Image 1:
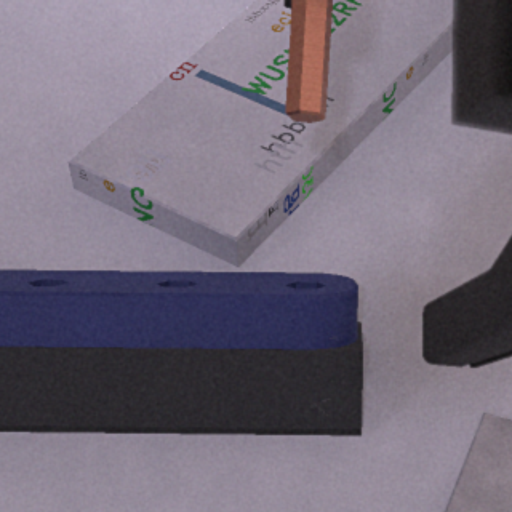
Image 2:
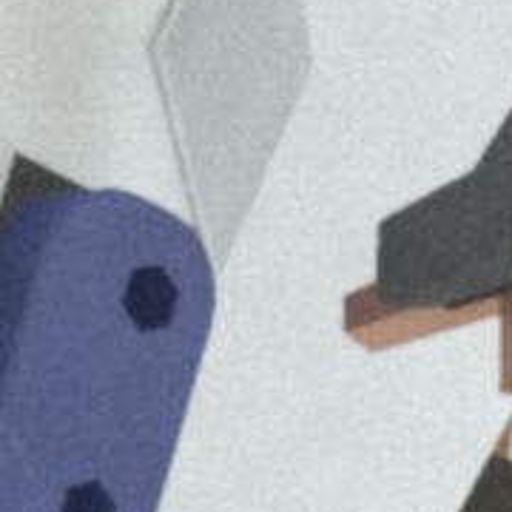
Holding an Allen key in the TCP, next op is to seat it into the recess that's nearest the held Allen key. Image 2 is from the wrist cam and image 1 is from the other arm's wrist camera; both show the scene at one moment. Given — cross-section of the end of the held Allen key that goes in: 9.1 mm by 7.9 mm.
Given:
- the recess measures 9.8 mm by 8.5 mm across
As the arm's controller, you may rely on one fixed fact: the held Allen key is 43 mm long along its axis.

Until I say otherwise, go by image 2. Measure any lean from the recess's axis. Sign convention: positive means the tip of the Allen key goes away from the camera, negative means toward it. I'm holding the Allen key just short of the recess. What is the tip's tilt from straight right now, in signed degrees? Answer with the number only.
16.2
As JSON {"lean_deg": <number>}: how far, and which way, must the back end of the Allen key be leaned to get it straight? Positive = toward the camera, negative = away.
{"lean_deg": -16.2}
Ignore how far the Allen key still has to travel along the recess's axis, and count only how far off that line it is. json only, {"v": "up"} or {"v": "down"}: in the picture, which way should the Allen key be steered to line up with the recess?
{"v": "up"}
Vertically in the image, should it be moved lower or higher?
Higher
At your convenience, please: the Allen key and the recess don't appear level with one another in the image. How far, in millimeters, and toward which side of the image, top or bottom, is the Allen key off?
Toward the bottom, 2.2 mm
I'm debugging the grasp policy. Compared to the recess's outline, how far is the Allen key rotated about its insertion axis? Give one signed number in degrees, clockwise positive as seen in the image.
-14.9°
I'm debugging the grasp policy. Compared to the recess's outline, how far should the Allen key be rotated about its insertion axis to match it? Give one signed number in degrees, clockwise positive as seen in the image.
14.9°
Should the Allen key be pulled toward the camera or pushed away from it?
pulled
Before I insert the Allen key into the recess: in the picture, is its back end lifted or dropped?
Lifted
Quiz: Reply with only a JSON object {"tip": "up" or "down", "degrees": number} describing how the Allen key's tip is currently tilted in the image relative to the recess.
{"tip": "down", "degrees": 9.2}
